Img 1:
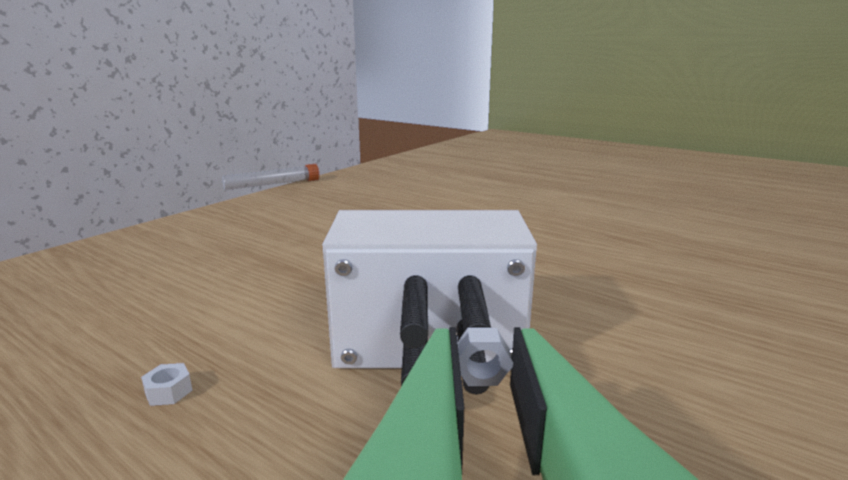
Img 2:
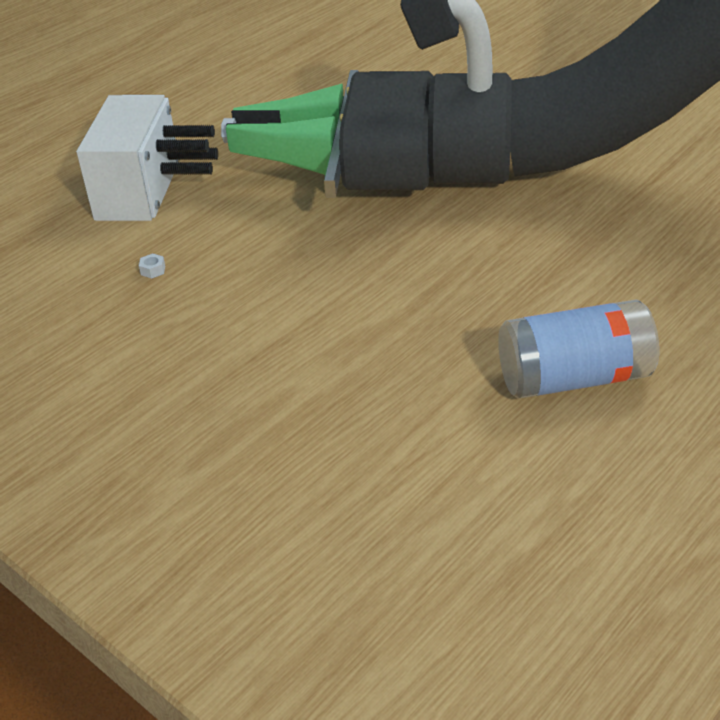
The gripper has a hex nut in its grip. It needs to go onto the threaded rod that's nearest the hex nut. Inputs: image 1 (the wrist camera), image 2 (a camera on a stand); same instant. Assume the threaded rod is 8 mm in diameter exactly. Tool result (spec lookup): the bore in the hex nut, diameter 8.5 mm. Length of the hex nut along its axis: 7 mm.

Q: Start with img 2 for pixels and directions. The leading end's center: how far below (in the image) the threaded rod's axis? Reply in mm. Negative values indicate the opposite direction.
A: 0
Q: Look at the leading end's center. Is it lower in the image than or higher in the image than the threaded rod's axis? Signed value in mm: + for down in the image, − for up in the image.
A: 0
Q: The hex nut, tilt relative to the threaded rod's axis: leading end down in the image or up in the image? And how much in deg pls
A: 0°
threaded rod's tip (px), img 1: [478, 336]
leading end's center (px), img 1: [481, 349]
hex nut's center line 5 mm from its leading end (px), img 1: [483, 360]
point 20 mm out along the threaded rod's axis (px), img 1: [487, 381]
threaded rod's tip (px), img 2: [213, 131]
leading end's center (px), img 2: [223, 130]
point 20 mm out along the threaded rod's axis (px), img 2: [245, 131]
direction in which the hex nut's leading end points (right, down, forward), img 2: [-0.99, -0.02, 0.12]
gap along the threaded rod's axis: 6 mm
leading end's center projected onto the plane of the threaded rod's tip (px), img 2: [213, 130]
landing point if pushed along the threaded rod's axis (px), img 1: [478, 335]
